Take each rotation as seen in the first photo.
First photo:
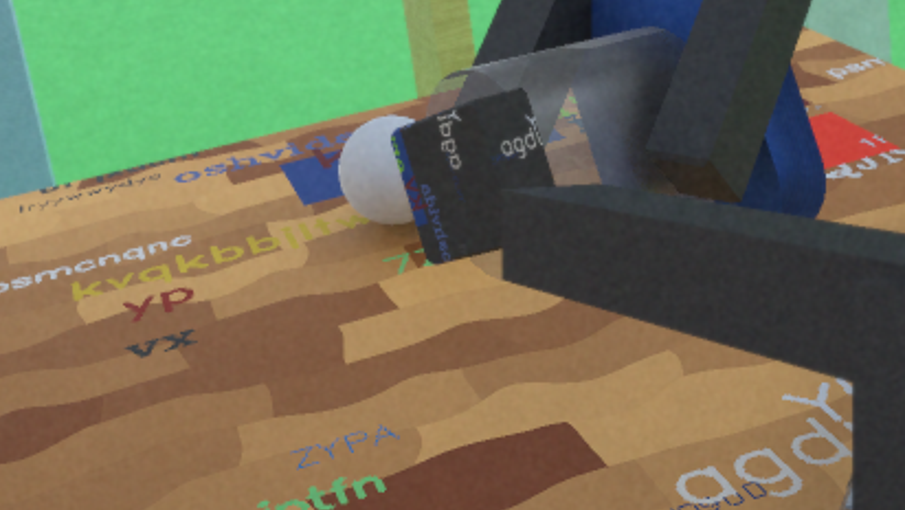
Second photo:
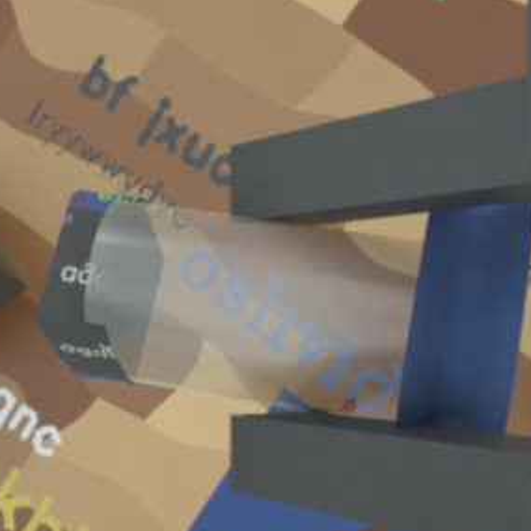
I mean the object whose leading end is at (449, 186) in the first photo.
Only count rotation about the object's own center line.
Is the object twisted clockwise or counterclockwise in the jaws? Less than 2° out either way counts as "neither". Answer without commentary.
counterclockwise

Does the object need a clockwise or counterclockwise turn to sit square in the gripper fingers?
clockwise
